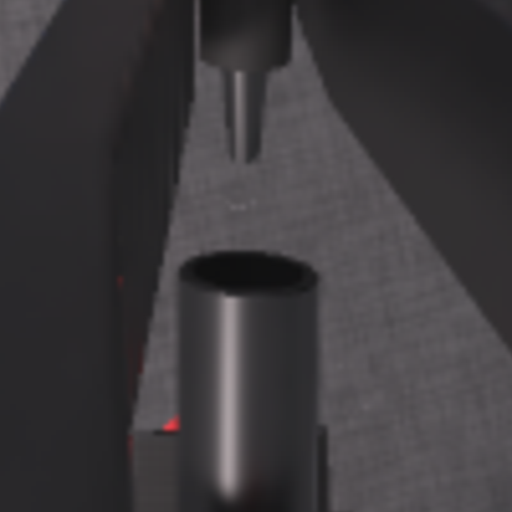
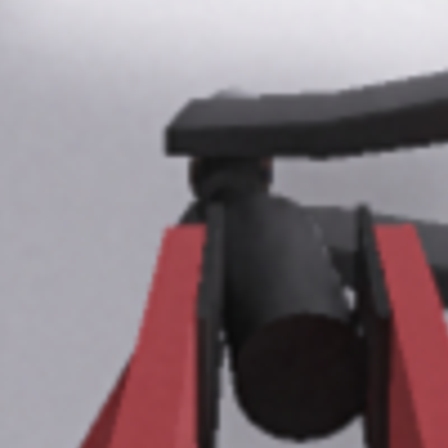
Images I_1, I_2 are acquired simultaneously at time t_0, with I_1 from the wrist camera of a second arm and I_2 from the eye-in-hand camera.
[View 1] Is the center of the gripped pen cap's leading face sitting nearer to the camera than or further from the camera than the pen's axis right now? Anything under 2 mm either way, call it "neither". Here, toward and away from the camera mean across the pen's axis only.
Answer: Nearer
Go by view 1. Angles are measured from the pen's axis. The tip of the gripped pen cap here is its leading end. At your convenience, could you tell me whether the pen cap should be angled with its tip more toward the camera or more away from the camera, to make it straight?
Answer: Toward
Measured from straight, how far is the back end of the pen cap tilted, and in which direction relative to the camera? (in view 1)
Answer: 5°, toward the camera
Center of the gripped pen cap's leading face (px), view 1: (248, 271)
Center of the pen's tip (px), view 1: (244, 157)
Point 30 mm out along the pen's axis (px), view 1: (241, 422)
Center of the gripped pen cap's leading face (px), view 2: (264, 245)
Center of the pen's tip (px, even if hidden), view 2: (224, 224)
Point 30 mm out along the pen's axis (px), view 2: (217, 293)
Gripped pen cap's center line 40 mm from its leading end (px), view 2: (295, 350)
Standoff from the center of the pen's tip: 10.4 mm
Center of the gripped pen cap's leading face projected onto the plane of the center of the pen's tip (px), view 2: (264, 223)
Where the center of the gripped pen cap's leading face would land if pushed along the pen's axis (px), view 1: (249, 175)
